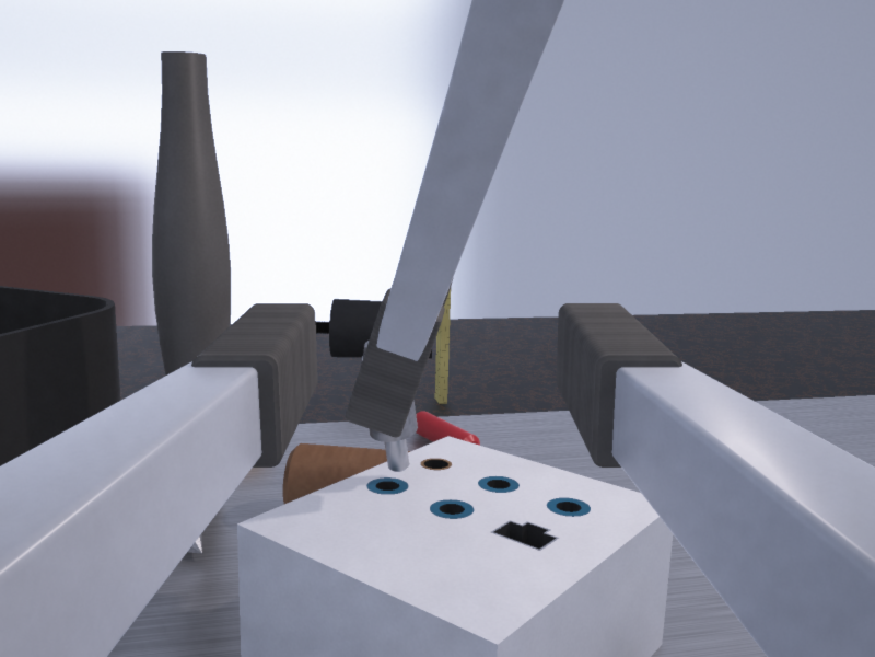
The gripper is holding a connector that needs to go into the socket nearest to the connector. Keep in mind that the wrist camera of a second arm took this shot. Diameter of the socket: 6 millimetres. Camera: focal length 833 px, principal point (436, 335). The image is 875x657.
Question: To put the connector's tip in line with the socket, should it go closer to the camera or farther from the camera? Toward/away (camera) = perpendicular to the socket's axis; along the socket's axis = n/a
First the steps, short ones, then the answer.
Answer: Tip at (399, 468), socket at (387, 485)
Gap along the axis ≈ 3.1 mm
Pushed straight in, it lands at (398, 479)
Its miss has a component of 6.8 px farther from the camera
Scale that way ≈ 1.58 px/mm
Offset = 6.8 / 1.58 = 4.3 mm
=> Closer

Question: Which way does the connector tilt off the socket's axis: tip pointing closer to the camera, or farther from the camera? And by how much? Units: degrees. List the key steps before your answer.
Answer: If it were straight, the connector would be seen about 68° from end-on
It's seen about 60° from end-on
Its back end leans 68 - 60 = 8° closer to the camera, so its tip points farther from the camera
=> Farther, 8°

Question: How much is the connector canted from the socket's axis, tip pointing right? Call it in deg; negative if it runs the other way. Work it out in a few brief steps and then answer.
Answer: Tip at (399, 468)
10 mm back along its center line: (394, 433)
If it were straight, that would be at (399, 430)
The difference has a component of 5.7 px left
At about 3.98 px/mm, that's 5.7 / 3.98 = 1.4 mm
Its back end leans asin(1.4 / 10) = 8° that way, so its tip points right
=> 8

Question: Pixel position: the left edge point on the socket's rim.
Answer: (375, 485)

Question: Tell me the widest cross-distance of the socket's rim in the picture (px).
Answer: 24 px

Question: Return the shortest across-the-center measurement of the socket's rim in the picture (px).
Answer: 10 px

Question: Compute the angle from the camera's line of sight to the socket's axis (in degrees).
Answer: 67°

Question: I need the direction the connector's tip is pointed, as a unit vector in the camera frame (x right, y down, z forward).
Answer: [0.11, 0.92, 0.37]

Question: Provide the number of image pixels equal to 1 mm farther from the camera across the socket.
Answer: 1.6

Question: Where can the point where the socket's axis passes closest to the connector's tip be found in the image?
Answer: (387, 474)
